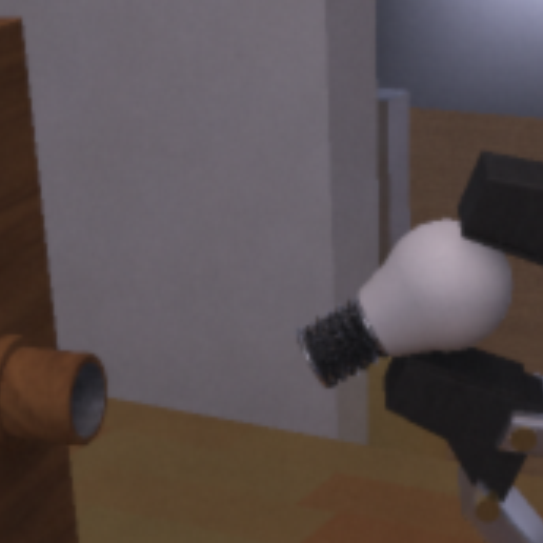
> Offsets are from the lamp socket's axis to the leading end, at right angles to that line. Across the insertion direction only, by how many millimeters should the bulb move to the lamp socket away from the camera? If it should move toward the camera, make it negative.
+5.2 mm
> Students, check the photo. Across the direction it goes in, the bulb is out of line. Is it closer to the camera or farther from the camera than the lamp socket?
Closer
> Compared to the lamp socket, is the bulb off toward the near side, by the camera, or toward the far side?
Toward the near side, 5.2 mm.
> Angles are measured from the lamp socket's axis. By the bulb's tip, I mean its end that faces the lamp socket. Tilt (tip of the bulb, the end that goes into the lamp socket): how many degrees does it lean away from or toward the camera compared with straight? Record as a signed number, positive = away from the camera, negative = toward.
-5°
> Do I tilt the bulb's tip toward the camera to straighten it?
No.
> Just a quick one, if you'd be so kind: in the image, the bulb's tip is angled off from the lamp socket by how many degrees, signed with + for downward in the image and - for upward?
+33°
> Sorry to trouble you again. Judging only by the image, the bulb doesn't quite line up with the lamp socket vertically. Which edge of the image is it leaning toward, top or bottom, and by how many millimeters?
Top, 10.4 mm
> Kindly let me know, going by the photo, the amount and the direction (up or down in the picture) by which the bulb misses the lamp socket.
Up, 10.4 mm
